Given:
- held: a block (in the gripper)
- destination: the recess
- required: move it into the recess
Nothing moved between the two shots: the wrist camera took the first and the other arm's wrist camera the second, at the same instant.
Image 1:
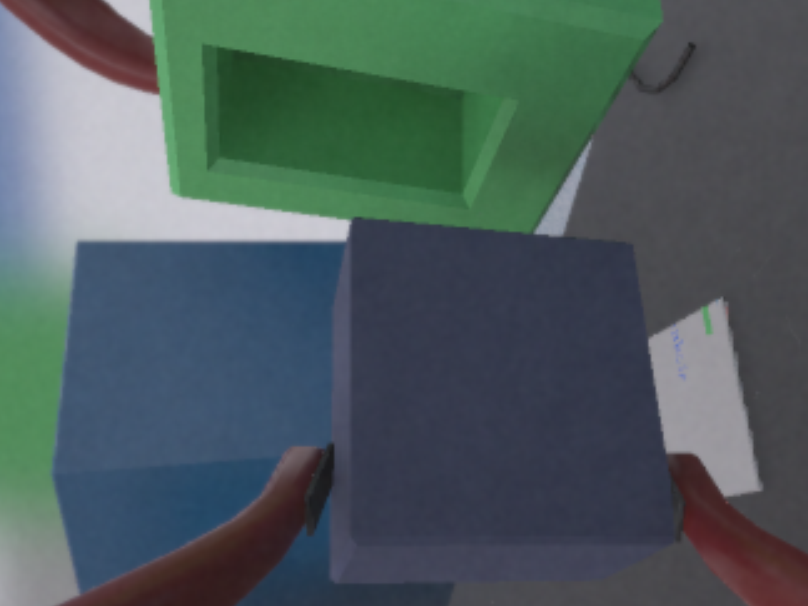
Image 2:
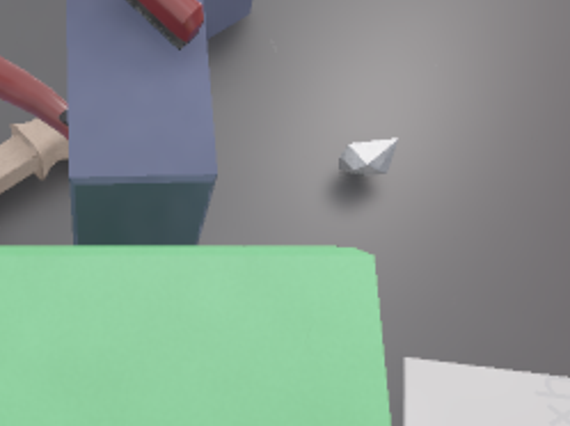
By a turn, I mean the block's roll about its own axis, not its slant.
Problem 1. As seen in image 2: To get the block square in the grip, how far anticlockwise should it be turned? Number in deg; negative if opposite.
-13.5
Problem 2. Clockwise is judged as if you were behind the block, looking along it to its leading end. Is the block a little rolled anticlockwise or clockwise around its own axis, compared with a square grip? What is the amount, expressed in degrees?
13.5° clockwise
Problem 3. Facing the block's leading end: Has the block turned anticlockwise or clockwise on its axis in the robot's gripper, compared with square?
anticlockwise
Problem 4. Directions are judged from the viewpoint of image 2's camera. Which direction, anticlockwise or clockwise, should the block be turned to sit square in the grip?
clockwise
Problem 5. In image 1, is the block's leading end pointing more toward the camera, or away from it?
away
